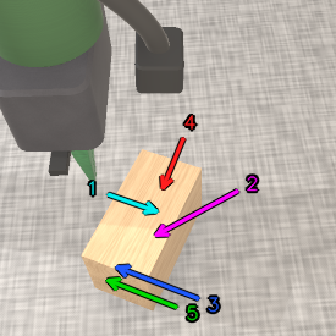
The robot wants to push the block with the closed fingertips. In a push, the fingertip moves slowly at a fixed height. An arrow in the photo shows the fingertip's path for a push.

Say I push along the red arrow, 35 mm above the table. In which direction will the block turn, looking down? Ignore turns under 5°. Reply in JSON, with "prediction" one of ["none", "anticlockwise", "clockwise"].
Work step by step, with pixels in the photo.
The push goes from (183, 139) to (163, 187).
In the photo, it goes mostly down.
The center of mass is at (147, 229).
The push's line passes through the center of mass.
Pushing down, through the center of mass, slides it with almost no turn.
Answer: {"prediction": "none"}
